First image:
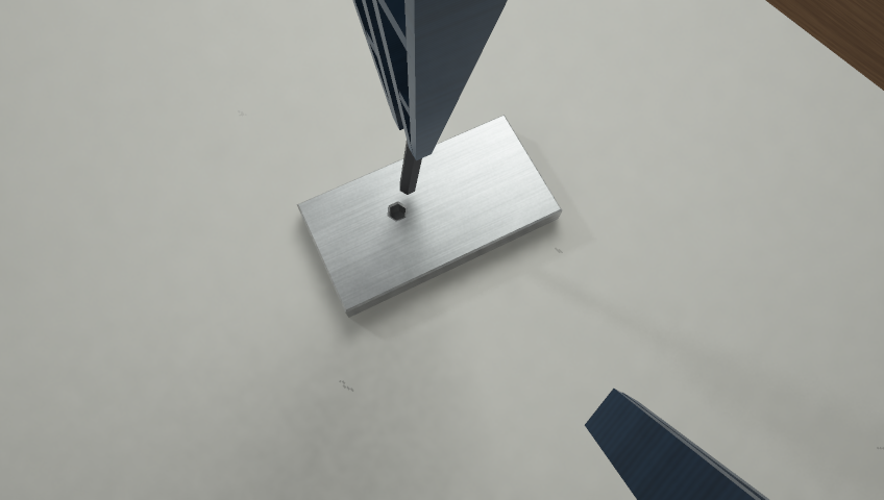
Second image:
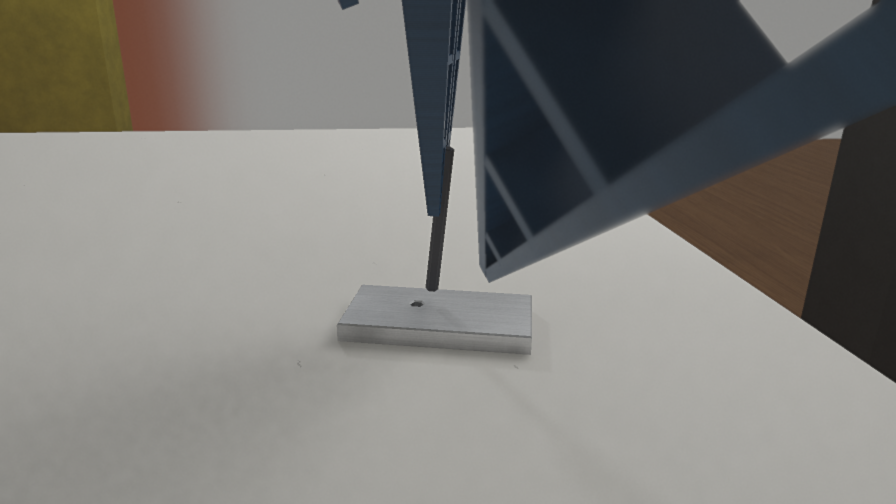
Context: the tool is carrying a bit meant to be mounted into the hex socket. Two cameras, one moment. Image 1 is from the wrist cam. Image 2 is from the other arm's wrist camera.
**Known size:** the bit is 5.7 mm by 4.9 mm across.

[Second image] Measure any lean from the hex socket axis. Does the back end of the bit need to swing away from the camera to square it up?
Yes
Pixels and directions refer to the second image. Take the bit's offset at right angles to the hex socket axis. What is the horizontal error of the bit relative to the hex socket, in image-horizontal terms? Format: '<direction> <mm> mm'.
right 6 mm
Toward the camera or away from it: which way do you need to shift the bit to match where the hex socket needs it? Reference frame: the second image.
Toward
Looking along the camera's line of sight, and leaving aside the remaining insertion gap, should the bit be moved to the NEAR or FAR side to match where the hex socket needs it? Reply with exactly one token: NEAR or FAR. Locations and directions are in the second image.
NEAR
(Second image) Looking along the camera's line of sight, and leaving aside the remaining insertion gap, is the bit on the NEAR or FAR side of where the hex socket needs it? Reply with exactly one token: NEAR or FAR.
FAR
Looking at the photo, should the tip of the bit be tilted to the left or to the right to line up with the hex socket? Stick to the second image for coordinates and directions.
To the right.
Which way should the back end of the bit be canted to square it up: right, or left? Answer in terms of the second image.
It should be canted left.
